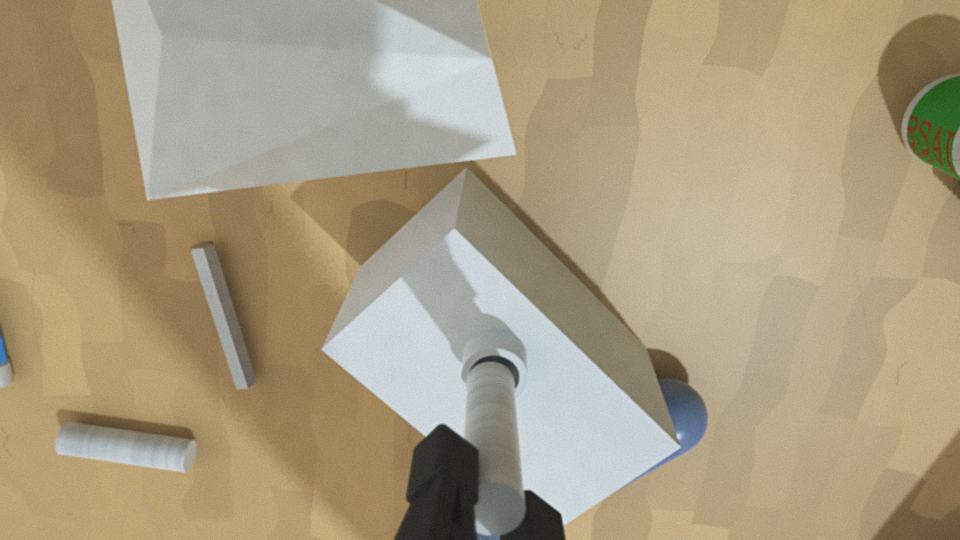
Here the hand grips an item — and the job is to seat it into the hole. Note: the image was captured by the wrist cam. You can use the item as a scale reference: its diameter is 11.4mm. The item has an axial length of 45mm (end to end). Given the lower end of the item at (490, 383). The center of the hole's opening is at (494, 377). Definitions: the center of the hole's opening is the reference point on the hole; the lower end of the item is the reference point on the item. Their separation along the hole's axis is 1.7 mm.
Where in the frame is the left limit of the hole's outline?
(468, 376)
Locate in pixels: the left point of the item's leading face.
(466, 382)
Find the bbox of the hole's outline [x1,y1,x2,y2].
[469, 355, 519, 398]
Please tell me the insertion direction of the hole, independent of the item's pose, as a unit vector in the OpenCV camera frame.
[0.04, -0.42, 0.91]
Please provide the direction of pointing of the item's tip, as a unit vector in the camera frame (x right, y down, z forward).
[0.00, -0.33, 0.94]
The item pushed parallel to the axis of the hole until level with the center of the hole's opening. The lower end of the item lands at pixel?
(490, 379)
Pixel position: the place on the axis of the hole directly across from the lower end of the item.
(494, 381)
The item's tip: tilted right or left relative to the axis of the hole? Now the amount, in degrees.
left, 2°
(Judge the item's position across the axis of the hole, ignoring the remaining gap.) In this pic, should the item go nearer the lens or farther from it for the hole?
Nearer
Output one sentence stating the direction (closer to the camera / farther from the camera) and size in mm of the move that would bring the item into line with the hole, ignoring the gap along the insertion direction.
Move it 1 mm closer to the camera.
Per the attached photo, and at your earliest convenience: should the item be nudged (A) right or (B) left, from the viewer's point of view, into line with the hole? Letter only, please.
A
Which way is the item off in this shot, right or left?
It's off to the left.
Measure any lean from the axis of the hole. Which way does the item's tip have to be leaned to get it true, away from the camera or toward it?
Toward
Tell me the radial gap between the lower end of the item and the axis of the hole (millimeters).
1 mm
